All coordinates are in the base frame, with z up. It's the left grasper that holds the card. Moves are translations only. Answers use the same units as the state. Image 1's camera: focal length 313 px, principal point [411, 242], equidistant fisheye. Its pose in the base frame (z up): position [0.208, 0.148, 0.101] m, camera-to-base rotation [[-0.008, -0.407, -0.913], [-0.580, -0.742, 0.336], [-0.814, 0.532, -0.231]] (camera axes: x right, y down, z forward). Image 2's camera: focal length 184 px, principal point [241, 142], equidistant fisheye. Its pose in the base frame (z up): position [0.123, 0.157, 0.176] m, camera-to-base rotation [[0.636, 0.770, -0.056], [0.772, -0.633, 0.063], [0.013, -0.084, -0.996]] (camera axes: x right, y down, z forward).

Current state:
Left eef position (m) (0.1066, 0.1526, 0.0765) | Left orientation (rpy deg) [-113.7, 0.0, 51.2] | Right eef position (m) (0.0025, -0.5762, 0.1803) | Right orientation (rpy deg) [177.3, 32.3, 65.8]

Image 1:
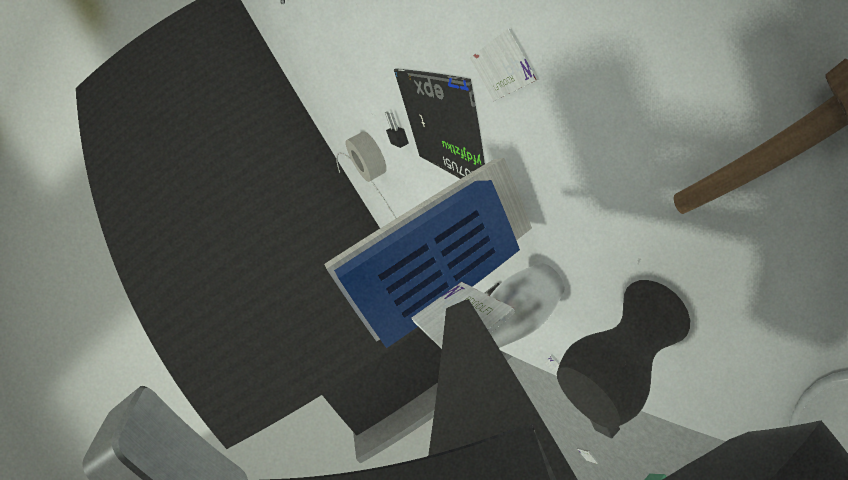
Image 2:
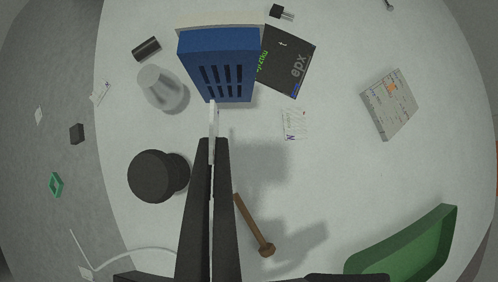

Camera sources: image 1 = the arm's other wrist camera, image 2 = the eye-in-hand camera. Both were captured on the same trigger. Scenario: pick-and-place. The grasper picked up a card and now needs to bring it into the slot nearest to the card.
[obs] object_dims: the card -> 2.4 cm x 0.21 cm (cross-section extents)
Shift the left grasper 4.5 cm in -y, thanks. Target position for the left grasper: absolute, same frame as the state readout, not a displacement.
(0.1066, 0.1076, 0.0765)
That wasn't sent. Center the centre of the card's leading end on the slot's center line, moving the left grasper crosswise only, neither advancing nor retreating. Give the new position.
(0.1066, 0.1526, 0.0765)
